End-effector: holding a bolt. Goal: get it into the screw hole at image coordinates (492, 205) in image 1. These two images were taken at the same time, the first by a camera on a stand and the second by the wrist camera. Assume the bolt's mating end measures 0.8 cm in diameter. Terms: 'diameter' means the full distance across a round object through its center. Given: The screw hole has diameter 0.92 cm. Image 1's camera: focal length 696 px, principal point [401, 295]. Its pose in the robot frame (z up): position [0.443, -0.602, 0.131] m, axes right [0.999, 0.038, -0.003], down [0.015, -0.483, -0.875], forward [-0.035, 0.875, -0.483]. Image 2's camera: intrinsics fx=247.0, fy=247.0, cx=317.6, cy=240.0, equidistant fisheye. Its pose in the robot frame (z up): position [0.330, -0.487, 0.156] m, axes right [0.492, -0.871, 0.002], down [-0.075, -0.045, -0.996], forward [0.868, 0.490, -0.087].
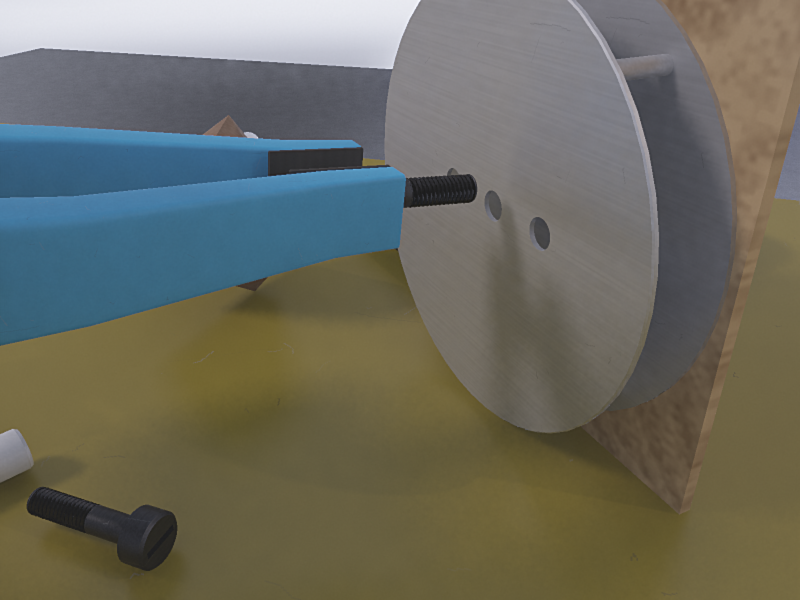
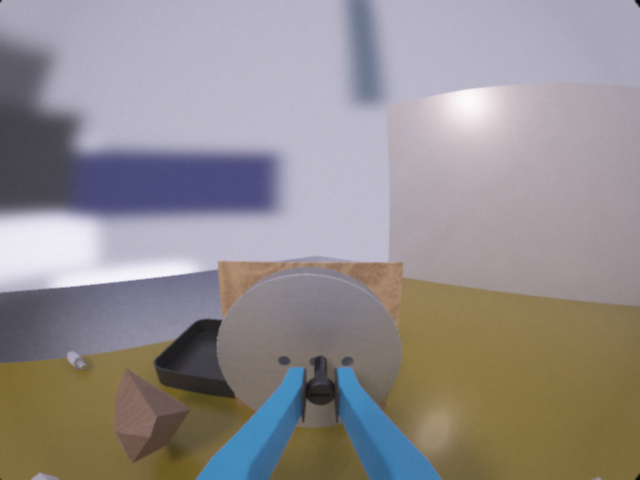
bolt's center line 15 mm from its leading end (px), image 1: [422, 191]
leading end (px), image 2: [320, 360]
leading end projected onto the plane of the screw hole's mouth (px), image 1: [501, 182]
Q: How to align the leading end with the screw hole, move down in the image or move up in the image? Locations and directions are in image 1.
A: down
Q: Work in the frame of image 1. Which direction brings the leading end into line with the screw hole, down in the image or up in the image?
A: down
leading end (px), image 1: [470, 188]
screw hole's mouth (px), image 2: [315, 362]
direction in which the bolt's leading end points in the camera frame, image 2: [0.01, 0.01, 1.00]
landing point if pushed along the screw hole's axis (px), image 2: [320, 352]
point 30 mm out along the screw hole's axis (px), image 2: [314, 388]
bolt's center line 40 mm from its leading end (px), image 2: [320, 393]
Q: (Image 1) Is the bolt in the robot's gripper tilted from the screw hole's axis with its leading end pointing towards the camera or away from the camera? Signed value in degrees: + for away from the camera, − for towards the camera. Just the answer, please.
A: +2
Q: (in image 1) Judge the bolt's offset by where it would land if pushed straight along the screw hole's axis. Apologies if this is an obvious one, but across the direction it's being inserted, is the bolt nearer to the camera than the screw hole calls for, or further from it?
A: nearer
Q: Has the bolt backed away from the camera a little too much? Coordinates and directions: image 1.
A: No
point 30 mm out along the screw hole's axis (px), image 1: [400, 224]
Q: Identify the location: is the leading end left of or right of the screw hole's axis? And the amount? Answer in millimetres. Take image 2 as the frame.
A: right, 3.3 mm
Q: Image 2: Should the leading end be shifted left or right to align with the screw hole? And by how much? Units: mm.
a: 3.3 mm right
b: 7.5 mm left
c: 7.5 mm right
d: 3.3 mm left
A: d
